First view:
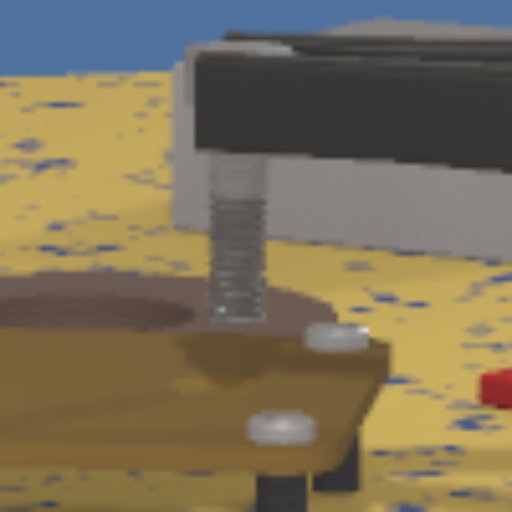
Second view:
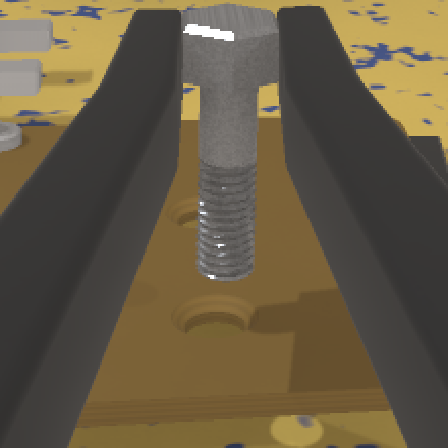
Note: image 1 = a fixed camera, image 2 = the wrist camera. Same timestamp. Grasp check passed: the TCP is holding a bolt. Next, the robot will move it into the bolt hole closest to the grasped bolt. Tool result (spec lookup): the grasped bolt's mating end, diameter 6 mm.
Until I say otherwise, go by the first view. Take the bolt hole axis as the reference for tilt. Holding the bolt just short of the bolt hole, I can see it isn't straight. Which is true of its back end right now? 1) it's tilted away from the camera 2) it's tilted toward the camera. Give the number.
1
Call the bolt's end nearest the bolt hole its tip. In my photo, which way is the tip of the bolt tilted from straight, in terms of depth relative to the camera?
Toward the camera
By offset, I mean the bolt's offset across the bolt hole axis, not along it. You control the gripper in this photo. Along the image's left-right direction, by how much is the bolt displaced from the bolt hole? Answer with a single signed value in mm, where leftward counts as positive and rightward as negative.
-2 mm
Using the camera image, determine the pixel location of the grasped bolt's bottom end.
(236, 319)
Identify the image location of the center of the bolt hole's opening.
(213, 384)
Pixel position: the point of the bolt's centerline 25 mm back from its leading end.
(239, 64)
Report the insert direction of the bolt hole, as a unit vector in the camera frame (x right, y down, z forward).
[0.01, 0.98, 0.18]
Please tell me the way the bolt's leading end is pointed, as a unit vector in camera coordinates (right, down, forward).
[0.00, 0.99, 0.15]
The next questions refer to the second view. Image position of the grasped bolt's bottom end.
(225, 269)
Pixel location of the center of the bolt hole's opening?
(215, 315)
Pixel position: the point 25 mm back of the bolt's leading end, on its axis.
(229, 35)
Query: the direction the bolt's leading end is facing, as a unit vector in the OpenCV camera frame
[-0.02, 0.97, 0.24]
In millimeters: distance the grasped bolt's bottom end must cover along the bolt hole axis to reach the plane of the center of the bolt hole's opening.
6 mm
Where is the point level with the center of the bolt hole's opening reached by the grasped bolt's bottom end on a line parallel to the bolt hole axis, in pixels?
(226, 325)
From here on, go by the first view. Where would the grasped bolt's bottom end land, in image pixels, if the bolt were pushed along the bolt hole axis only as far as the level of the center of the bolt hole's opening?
(236, 383)
